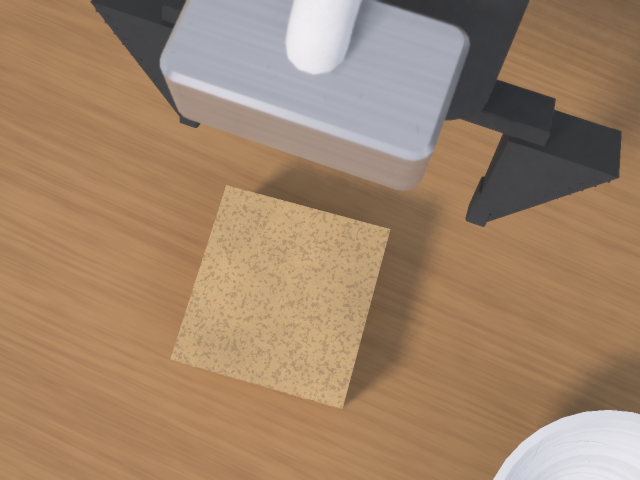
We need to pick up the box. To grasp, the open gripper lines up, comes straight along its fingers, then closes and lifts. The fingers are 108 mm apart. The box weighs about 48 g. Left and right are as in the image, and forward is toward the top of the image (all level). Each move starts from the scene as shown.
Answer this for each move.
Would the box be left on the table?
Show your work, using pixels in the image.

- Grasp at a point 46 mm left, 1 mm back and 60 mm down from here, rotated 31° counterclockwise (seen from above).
Open fingertips: [115, 231] and [345, 188]
Their height above the table: 10 mm
Way in: clear.
The fingers overlap it by 14 mm from their tips.
They meet a corner or a slope.
That's too steep for friction to hold.
Answer: Yes.

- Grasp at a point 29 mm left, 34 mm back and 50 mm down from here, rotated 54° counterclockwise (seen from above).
Open fingertips: [160, 345] and [367, 211]
Their height above the table: 21 mm
Way in: clear.
The fingers overlap it by 17 mm from their tips.
They meet a corner or a slope.
That's too steep for friction to hold.
Answer: Yes.

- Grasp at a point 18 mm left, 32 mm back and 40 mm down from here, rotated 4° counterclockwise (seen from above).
Open fingertips: [169, 233] and [412, 301]
Their height above the table: 31 mm
Way in: clear.
The fingers overlap it by 6 mm from their tips.
Width at the pads: 72 mm
Once gripped, the pads press on it head-on.
Weight: about 48 g
Center of mass: [284, 298]
The pads can hold that.
Answer: No.

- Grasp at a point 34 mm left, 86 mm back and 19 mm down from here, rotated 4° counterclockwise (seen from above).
Open fingertips: [111, 357] and [380, 435]
Their height above the table: 51 mm
Way in: clear.
Between the pads: nothing. They close 31 mm to the side of it.
Answer: Yes.

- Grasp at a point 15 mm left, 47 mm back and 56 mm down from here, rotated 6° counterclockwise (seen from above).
Open fingertips: [182, 279] and [418, 337]
Their height above the table: 14 mm
Way in: clear.
The fingers overlap it by 25 mm from their tips.
Width at the pads: 73 mm
Once gripped, the pads press on it head-on.
Weight: about 48 g
Center of mass: [284, 298]
The pads can hold that.
Answer: No.
